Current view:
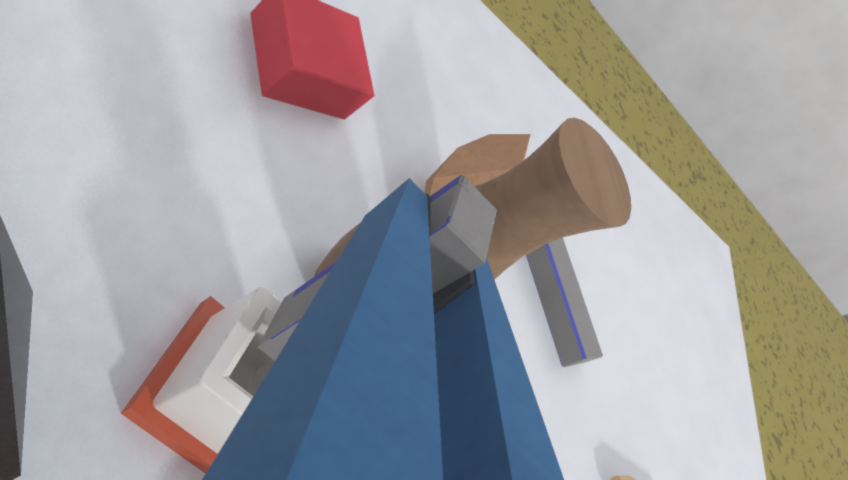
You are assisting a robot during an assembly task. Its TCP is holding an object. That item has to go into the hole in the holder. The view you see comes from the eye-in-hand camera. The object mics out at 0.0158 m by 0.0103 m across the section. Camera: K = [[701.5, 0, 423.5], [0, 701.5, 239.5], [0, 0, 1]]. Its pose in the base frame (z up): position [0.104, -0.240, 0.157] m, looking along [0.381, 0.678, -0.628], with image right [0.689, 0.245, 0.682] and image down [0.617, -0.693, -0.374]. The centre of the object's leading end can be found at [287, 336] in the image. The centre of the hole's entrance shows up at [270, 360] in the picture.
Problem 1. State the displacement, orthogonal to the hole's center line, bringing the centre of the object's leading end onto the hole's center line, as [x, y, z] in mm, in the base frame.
[-0.3, -6.1, 0.0]
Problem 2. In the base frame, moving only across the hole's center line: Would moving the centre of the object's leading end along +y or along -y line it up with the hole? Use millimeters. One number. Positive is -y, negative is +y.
6
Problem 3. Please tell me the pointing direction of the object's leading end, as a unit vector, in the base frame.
[0.01, -0.11, -0.99]
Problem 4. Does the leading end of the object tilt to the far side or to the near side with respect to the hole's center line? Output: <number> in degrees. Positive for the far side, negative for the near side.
-5.3
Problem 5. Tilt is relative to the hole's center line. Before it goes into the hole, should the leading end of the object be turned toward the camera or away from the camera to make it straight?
away
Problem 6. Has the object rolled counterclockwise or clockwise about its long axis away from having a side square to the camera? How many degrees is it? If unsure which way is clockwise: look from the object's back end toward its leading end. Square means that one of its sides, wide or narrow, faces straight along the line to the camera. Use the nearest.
23.8° counterclockwise
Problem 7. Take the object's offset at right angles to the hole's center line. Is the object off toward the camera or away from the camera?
away from the camera
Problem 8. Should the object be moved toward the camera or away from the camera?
toward the camera
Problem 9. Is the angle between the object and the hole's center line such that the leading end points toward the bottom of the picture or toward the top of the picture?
Down
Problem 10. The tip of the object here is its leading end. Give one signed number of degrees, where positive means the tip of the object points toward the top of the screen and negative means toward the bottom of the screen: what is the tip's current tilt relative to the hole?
-4.0
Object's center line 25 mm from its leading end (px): [359, 290]
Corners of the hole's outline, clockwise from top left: [268, 317], [303, 347], [271, 405], [232, 375]
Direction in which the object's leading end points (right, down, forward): [-0.70, 0.46, 0.55]
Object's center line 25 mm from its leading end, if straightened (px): [356, 300]
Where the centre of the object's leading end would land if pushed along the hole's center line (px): [281, 339]
